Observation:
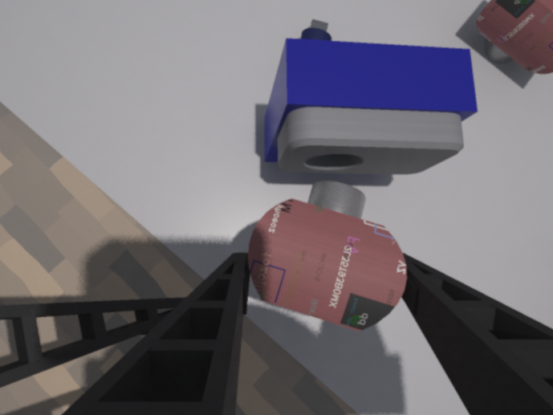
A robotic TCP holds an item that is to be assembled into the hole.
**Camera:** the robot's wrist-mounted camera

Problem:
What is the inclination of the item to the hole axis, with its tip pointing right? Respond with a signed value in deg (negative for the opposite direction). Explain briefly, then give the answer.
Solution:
Tip at (339, 190)
30 mm back along its center line: (317, 273)
If it were straight, that would be at (342, 277)
The difference has a component of 25.1 px left
At about 3.01 px/mm, that's 25.1 / 3.01 = 8.3 mm
Its tail end leans asin(8.3 / 30) = 16° that way, so its tip points right
Answer: 16
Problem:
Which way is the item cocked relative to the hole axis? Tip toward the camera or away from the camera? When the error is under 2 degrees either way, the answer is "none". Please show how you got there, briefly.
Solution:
If it were straight, the item would be seen about 79° from end-on
It's seen about 72° from end-on
Its tail end leans 79 - 72 = 7° toward the camera, so its tip points away from the camera
Answer: away
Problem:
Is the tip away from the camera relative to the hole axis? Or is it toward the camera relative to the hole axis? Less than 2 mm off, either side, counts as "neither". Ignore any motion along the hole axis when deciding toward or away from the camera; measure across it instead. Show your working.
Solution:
Tip at (339, 190), hole at (333, 162)
Gap along the axis ≈ 13.3 mm
Pushed straight in, it lands at (337, 154)
Its miss has a component of 7.7 px toward the camera
Scale that way ≈ 0.73 px/mm
Offset = 7.7 / 0.73 = 10.5 mm
Answer: toward
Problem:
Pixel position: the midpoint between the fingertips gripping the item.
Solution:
(318, 263)
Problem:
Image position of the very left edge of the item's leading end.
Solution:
(314, 185)
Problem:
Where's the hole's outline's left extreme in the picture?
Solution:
(305, 164)
